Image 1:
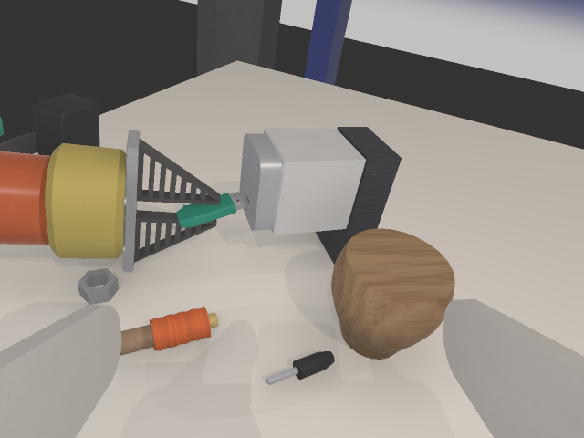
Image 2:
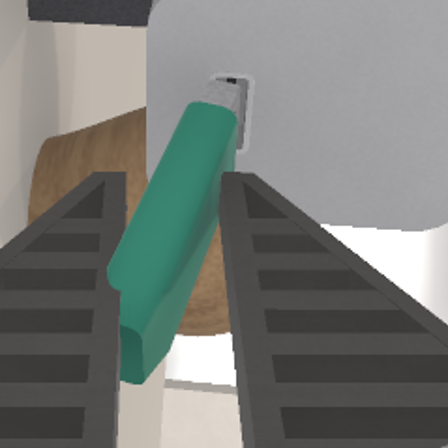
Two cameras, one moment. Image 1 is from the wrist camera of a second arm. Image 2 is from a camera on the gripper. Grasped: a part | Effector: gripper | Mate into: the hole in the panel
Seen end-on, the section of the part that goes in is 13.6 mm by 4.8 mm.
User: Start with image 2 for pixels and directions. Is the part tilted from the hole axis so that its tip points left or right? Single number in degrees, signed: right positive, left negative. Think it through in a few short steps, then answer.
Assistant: Tip at (223,115)
30 mm back along its center line: (158,266)
If it were straight, that would be at (215,259)
The difference has a component of 56.8 px left
At about 8.09 px/mm, that's 56.8 / 8.09 = 7.0 mm
Its back end leans asin(7.0 / 30) = 13° that way, so its tip points right
So: 13
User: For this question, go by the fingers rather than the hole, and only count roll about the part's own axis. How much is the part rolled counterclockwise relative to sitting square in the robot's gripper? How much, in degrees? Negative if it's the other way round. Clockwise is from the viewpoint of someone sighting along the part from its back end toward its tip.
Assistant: 2
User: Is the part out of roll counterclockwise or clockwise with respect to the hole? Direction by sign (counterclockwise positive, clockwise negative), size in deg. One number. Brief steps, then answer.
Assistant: Across its tip, its midline runs from (208,111) to (239,118)
Matched to the hole, that would run from (208,111) to (239,118)
So it's rolled about 0°
So: 0
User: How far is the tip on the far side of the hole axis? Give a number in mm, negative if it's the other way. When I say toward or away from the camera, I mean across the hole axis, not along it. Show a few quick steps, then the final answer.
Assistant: Image 2: tip at (223,115), hole at (229,114)
Image 1: tip at (241,199), hole at (247,199)
Let g be the gap along the axis, d the offset away from image 2's camera, and s the offset to the right in image 2
s ≈ -0.9 mm
In image 2 it looks 0.2 mm out along the axis: 0.58 g + 0.81 d = 0.2
In image 1 it looks 3.7 mm out along the axis: 0.97 g - 0.19 d - 0.13 s = 3.7
Solving: g = 3.3 mm, d = -2.1 mm
So: -2.1
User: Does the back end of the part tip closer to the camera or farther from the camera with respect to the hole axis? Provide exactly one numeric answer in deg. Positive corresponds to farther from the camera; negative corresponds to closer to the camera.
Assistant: 6
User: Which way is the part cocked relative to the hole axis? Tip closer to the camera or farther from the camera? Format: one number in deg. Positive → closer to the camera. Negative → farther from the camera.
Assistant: 6
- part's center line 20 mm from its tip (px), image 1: (212,208)
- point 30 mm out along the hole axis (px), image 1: (201,202)
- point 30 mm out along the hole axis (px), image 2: (222,252)
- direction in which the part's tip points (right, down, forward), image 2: [0.33, -0.61, 0.72]
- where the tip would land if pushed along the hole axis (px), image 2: (224,103)
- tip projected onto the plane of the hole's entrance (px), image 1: (246,199)
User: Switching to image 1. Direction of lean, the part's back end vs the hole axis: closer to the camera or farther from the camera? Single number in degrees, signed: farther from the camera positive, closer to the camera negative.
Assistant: 3
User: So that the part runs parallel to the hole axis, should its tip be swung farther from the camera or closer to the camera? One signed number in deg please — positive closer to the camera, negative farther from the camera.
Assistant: -3
